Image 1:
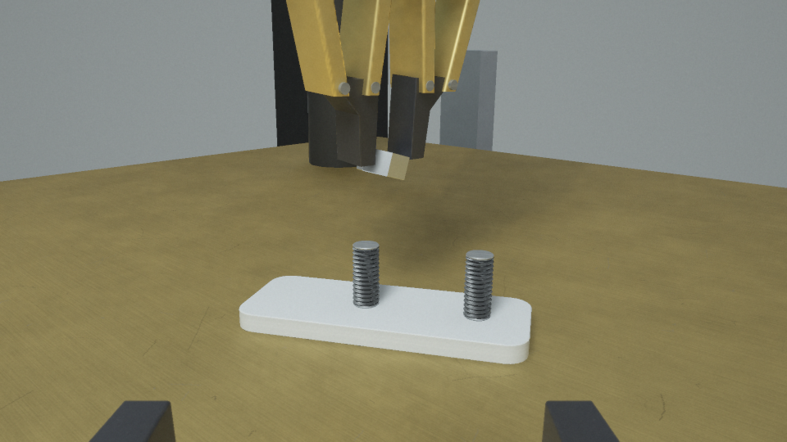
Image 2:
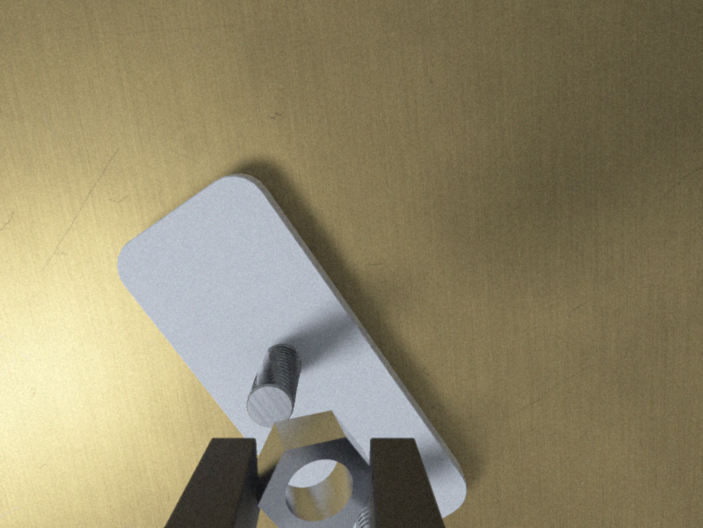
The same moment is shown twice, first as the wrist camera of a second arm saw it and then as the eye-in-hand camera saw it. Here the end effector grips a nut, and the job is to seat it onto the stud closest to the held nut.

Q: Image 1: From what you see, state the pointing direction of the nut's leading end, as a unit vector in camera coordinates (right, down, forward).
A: [-0.23, 0.97, 0.08]
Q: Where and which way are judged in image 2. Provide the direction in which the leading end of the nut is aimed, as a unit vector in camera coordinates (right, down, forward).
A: [-0.28, -0.24, 0.93]
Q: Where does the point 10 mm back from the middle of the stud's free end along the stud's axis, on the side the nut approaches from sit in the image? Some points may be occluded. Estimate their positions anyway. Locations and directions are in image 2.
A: (263, 427)
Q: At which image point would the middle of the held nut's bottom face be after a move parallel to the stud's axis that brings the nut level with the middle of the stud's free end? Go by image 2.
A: (315, 392)
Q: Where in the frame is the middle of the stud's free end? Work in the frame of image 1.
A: (365, 244)
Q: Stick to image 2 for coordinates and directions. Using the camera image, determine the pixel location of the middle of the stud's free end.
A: (269, 406)
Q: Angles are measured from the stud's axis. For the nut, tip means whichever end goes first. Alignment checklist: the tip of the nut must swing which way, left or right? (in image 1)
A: right
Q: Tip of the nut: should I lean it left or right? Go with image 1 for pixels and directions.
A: Right.
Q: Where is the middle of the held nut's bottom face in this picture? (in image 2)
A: (307, 459)
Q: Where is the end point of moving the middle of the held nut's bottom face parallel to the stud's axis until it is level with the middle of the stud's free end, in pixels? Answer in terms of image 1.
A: (379, 237)
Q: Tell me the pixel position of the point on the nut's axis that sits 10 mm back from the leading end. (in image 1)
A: (385, 152)
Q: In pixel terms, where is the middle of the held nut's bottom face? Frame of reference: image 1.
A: (380, 174)
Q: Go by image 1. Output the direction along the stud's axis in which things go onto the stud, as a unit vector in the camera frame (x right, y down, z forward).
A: [-0.01, 0.96, 0.26]
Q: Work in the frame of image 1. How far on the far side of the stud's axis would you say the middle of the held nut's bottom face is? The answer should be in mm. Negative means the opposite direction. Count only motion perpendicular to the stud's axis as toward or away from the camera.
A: 10.3
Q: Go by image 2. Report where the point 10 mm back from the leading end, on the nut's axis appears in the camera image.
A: (319, 490)
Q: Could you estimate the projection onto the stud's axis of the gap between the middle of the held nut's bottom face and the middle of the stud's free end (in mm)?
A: 28.8 mm
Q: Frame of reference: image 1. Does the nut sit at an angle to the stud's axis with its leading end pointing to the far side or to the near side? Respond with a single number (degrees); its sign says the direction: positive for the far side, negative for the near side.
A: -10.1
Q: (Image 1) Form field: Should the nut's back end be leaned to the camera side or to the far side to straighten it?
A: The back end should be leaned 10.1° to the camera side.
